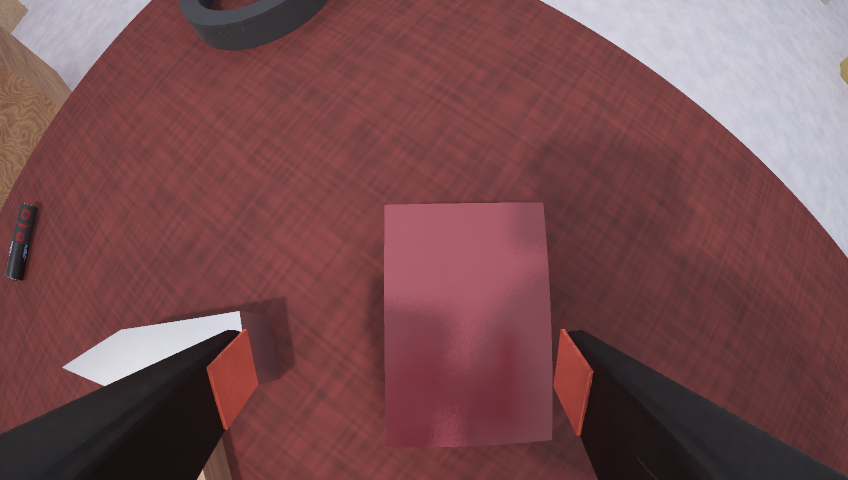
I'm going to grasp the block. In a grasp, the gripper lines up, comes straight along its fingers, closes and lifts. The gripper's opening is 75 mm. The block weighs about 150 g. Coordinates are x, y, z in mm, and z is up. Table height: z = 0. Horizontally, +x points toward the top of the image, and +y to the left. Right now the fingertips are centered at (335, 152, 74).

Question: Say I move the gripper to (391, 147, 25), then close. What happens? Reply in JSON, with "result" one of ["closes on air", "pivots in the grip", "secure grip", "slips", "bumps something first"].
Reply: {"result": "bumps something first"}

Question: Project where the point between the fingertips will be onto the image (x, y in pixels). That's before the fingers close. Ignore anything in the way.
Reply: (424, 198)

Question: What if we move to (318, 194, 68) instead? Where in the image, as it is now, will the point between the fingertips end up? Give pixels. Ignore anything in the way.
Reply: (245, 413)

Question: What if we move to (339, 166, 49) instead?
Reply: (358, 341)
